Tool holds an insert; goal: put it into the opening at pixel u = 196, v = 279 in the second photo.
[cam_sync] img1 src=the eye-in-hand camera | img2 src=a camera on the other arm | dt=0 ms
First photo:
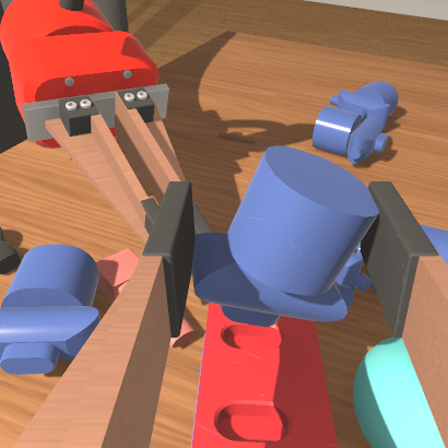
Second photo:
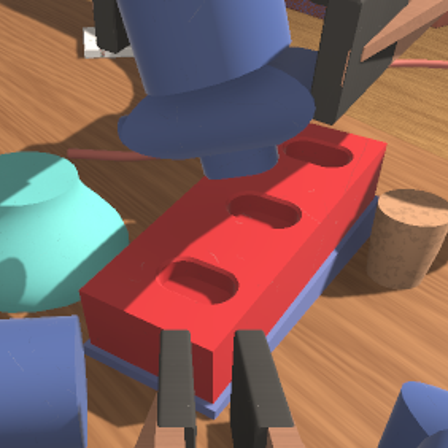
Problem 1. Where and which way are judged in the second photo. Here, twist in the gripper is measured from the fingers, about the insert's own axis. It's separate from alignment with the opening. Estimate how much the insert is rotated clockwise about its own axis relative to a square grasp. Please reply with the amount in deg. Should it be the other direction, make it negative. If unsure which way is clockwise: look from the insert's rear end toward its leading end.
-11

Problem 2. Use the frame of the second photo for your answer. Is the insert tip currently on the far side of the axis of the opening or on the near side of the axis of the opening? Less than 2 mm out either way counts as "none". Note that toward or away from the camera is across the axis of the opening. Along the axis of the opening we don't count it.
far side

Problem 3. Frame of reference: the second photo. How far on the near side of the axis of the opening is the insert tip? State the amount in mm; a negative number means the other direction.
-14.5

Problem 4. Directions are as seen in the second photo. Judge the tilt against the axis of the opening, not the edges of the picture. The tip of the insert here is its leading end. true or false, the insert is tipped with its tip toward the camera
true

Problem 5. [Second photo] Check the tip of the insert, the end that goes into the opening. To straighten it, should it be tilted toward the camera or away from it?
Away from it

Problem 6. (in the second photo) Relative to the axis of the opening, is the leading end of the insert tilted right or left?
right

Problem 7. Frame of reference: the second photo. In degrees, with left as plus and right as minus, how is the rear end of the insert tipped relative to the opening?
+15°

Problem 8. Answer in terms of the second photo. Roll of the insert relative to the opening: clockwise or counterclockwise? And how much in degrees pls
counterclockwise, 11 degrees
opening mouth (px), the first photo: [252, 334]
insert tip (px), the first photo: [248, 313]
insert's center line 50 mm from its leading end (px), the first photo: [310, 200]
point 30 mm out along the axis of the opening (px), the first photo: [257, 278]
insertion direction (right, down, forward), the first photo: [-0.07, 0.87, 0.49]
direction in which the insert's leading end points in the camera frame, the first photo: [-0.38, 0.79, 0.48]
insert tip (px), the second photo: [241, 168]
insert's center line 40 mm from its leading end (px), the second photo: [203, 11]
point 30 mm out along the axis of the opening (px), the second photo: [193, 193]
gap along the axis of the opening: 28.2 mm
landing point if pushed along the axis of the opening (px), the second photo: [238, 248]
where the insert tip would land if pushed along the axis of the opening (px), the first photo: [243, 369]

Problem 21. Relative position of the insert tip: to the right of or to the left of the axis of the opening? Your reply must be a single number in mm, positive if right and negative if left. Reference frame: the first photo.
-2.3

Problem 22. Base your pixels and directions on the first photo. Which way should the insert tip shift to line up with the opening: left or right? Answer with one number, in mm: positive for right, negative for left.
2.3
